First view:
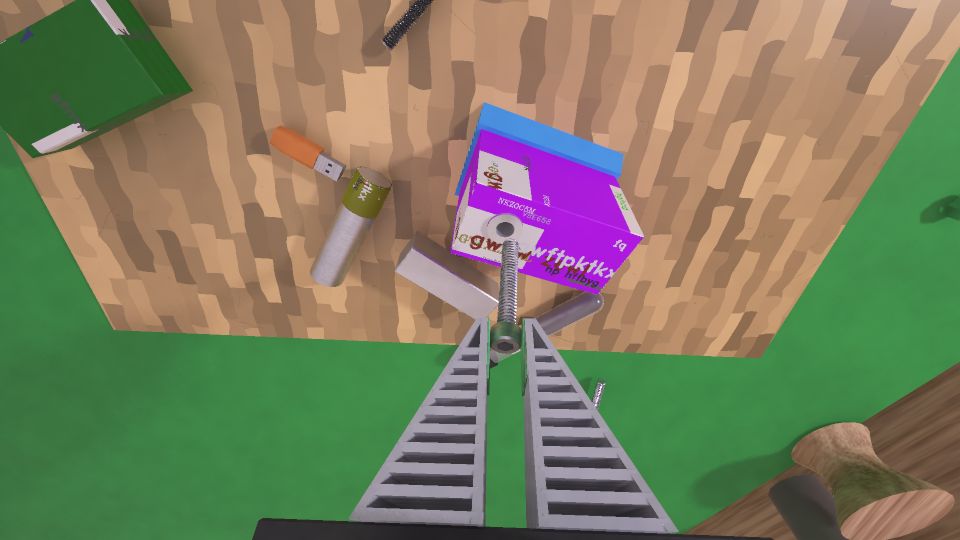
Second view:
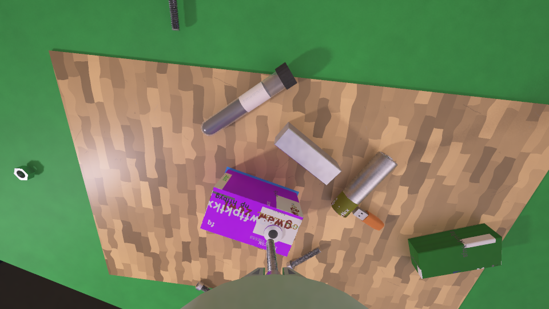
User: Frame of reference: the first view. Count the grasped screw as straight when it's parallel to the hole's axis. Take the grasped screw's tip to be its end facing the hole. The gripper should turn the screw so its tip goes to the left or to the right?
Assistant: So the tip goes to the left.
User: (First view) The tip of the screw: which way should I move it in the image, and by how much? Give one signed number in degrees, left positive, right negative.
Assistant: 3.5°
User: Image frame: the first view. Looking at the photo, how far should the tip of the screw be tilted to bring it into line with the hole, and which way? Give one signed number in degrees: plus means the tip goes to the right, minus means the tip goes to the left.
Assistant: -3.5°
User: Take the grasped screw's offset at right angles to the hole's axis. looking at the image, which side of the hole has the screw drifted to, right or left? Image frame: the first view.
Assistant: right
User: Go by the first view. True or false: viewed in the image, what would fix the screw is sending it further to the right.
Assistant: False
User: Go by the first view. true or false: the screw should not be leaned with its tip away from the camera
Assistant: false
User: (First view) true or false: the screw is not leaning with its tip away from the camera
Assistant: true
